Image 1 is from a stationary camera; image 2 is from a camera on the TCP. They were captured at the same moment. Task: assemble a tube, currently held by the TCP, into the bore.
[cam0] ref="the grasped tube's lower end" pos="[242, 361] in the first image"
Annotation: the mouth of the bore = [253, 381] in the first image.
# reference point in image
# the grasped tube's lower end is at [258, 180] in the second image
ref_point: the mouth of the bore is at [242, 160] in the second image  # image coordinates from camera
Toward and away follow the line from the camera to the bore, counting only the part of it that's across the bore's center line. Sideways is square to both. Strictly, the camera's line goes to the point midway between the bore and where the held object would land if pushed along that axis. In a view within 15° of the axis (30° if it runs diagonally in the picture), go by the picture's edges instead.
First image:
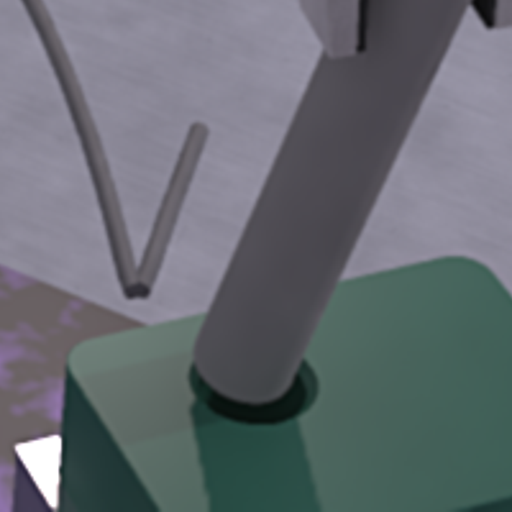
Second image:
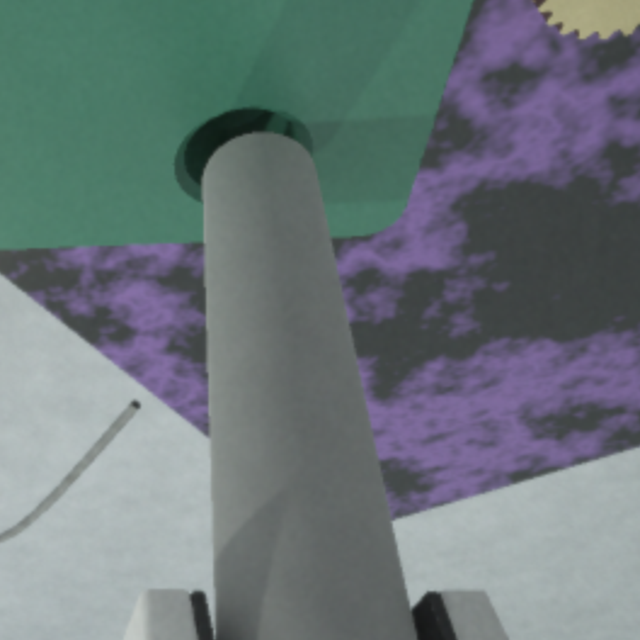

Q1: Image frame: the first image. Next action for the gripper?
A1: Tilt the tube's rear end 12 degrees to the left and 7 degrees away from the viewer, pivoting on its leading end. Shift the tube 2.5 mm to the right. Then slide it straight in.
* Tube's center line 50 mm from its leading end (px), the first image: [324, 181]
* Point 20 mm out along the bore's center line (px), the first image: [264, 298]
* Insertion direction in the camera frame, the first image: [-0.07, 0.83, 0.55]
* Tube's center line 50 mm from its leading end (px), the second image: [280, 362]
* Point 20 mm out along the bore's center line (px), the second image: [260, 238]
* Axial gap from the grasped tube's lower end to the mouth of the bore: 4.6 mm
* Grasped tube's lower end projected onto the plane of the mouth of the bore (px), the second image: [254, 163]
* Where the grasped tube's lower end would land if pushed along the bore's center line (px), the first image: [240, 380]
